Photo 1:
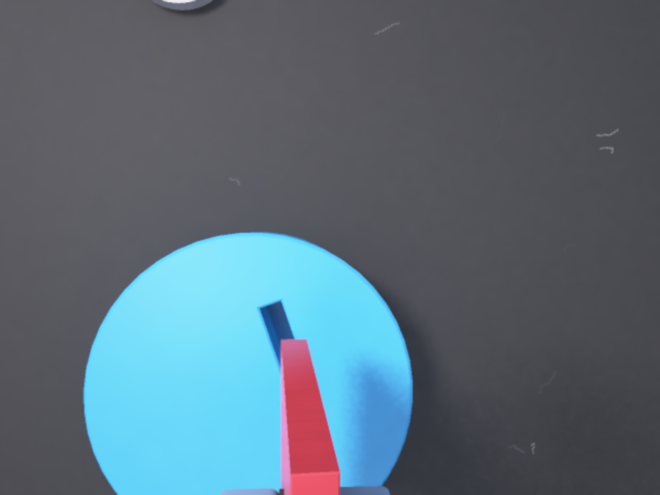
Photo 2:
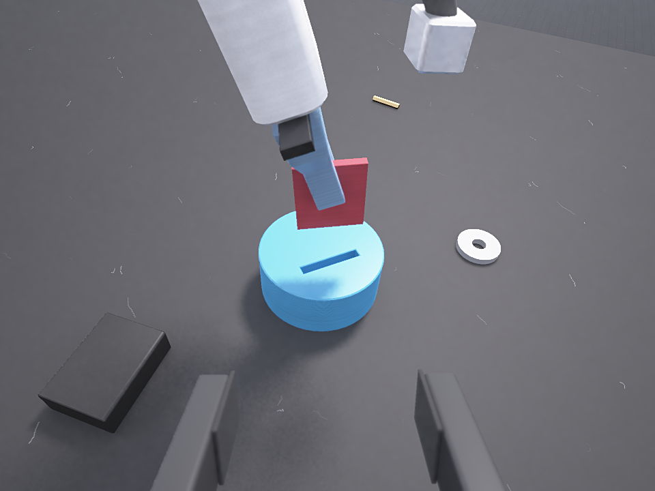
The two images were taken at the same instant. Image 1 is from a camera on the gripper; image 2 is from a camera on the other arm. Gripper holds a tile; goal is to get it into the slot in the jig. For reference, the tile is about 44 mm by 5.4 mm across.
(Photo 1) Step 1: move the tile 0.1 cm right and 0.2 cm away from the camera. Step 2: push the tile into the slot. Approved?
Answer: No. That move goes the wrong way. Tilt the tile's tail end 3° left and 4° towards the camera, pivoting on its leading end. Turn it 19° counterclockwise, as seen from its tail end. Move the tile 0.1 cm right and 0.2 cm towards the camera. Then guide it straight in.
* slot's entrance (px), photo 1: [296, 378]
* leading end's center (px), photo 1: [293, 439]
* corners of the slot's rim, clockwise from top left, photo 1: [259, 308], [281, 300], [332, 447], [311, 455]
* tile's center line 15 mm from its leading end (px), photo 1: [297, 478]
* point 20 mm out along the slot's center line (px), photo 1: [296, 402]
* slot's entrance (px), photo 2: [330, 261]
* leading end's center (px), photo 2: [329, 224]
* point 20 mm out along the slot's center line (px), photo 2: [331, 242]
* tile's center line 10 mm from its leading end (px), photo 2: [329, 213]
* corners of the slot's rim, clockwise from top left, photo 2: [299, 267], [355, 249], [359, 255], [303, 273]
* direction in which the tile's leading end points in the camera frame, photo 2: [0.02, 0.64, 0.77]
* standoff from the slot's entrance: 3.7 cm
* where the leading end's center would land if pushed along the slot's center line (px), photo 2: [327, 260]
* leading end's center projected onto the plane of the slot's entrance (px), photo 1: [293, 386]
